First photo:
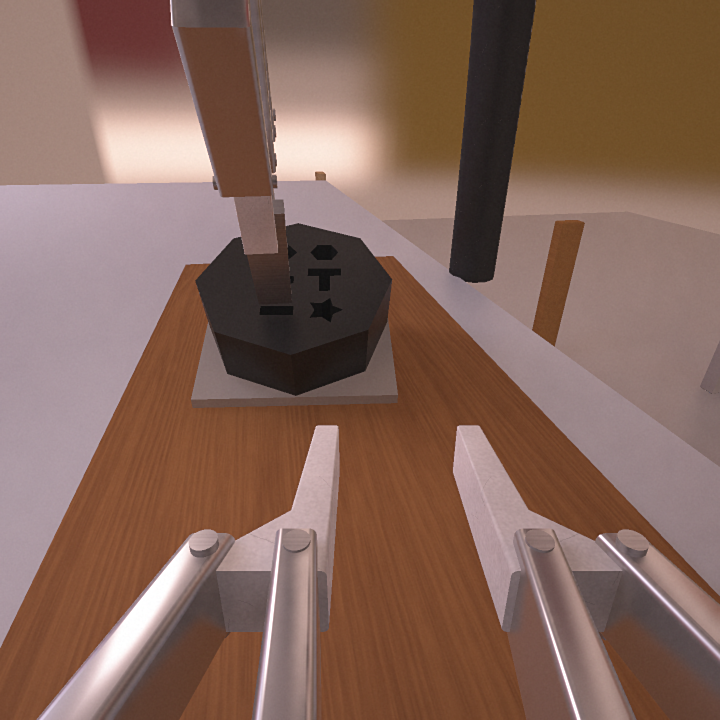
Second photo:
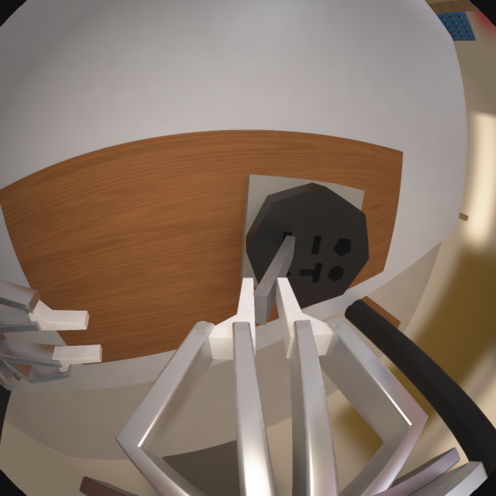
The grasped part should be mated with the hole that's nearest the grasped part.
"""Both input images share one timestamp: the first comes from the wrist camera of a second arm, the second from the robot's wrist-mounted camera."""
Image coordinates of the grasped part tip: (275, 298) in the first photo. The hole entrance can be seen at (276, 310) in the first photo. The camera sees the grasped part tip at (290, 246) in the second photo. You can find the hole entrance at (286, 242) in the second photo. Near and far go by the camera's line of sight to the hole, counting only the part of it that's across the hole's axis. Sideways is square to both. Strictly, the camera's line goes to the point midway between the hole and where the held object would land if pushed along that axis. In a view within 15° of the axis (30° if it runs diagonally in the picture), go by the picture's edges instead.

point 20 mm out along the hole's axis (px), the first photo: (272, 284)
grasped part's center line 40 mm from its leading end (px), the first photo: (269, 262)
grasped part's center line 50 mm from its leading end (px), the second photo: (276, 276)
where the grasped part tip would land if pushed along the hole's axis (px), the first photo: (276, 308)
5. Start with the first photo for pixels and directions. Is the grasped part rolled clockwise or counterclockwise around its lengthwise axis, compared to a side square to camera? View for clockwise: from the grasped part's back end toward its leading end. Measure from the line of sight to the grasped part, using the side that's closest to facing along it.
clockwise
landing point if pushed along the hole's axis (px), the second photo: (288, 242)
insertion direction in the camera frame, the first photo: [-0.04, 0.64, 0.77]
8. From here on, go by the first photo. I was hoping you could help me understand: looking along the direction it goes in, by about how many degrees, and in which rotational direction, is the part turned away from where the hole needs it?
4° counterclockwise
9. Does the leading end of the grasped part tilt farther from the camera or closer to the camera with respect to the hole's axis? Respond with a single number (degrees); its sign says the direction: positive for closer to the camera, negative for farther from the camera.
-21
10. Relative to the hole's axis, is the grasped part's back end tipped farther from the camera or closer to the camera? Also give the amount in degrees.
closer, 21°
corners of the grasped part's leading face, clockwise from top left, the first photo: (258, 293), (291, 292), (292, 303), (258, 304)
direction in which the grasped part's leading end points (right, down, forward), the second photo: [0.35, -0.39, 0.85]
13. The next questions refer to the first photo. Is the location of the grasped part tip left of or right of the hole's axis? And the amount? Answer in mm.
right, 0.3 mm
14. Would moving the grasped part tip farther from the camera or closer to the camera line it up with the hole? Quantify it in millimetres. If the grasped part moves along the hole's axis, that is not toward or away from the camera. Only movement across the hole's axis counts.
closer, 1.6 mm
